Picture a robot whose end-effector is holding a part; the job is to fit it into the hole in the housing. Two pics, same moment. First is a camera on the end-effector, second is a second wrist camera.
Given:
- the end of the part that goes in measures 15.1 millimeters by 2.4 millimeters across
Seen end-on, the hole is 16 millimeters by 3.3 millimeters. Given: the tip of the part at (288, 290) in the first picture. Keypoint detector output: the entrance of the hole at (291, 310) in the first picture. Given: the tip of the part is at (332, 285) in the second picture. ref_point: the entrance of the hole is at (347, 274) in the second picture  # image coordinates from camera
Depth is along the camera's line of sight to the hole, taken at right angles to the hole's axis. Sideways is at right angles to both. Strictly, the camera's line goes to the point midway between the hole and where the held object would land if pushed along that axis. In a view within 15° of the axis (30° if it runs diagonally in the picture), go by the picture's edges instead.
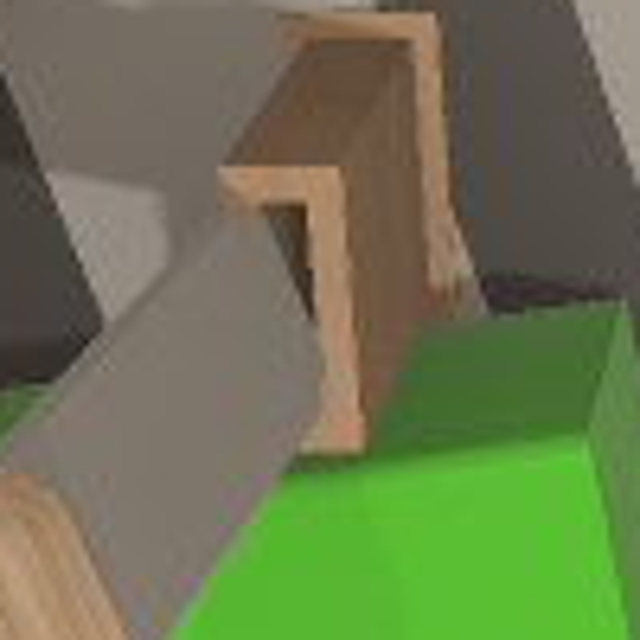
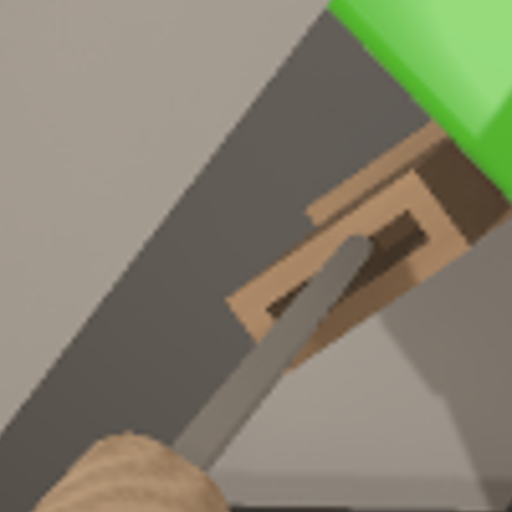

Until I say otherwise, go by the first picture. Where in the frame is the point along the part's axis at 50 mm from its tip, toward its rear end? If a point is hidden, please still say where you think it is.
(101, 520)

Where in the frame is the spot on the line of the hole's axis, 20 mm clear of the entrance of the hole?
(244, 399)

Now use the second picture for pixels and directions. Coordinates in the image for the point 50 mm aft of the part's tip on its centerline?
(182, 470)

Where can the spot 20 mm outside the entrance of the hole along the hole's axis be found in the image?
(291, 325)

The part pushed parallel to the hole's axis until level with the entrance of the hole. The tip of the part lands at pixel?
(333, 284)

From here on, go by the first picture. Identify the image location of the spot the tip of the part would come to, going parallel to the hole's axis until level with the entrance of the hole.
(289, 288)

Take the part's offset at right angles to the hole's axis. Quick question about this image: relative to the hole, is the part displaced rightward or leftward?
It's displaced leftward.

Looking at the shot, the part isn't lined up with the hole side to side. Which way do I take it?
Right

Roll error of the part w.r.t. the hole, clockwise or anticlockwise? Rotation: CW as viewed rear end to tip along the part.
anticlockwise

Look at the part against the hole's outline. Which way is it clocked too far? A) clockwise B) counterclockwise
B

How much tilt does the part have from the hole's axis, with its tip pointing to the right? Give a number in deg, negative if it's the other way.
3.4

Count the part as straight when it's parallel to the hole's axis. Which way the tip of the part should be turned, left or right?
It should be turned to the left.

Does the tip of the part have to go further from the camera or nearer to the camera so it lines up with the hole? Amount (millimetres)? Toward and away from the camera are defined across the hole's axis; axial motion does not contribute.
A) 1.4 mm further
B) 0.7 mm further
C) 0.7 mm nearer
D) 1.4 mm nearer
A

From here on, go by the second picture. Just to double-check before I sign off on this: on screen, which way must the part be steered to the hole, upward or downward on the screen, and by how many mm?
Upward, 1.0 mm

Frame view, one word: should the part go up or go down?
up
